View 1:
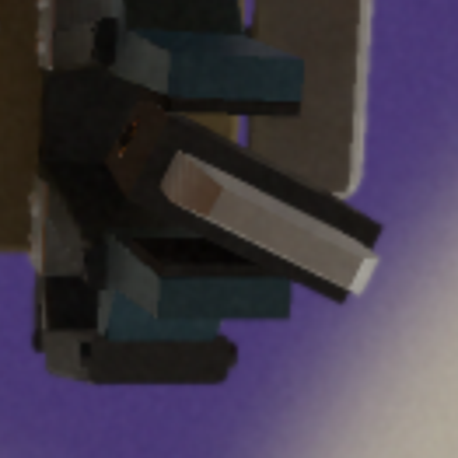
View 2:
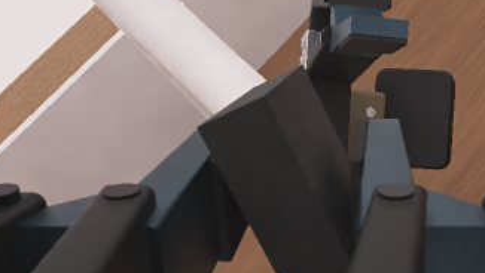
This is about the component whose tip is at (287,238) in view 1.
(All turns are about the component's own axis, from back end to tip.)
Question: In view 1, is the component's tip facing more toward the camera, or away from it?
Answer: toward
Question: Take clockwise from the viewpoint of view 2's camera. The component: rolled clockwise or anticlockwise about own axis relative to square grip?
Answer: anticlockwise
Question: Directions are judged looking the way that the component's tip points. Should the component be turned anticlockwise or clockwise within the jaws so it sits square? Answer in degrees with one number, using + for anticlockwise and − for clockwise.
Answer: -25
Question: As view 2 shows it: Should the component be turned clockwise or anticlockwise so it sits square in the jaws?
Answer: clockwise
